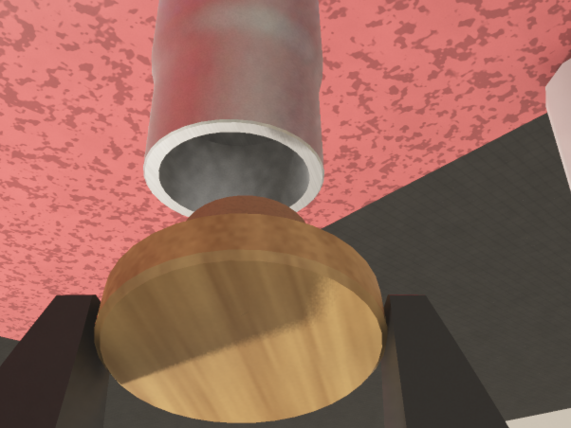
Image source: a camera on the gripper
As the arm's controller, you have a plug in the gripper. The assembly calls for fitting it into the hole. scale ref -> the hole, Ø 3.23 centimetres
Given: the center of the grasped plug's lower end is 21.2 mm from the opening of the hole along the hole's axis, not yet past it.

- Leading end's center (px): (246, 245)
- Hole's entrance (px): (235, 180)
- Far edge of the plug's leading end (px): (244, 288)
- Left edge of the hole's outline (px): (159, 178)
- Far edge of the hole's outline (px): (234, 219)
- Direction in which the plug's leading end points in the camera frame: [-0.05, -0.68, 0.73]
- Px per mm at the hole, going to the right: 4.7
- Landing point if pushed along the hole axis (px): (247, 153)
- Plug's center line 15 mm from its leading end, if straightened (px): (244, 322)

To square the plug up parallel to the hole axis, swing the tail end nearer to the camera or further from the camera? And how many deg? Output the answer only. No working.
15.1° further

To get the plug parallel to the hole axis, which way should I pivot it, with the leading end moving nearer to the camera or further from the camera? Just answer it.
Nearer

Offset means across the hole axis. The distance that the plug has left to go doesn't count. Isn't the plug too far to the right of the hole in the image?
Yes

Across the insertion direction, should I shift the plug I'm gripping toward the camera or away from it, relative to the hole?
I should shift it away from the camera.

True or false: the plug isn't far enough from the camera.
True
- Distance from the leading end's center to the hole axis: 9.8 mm
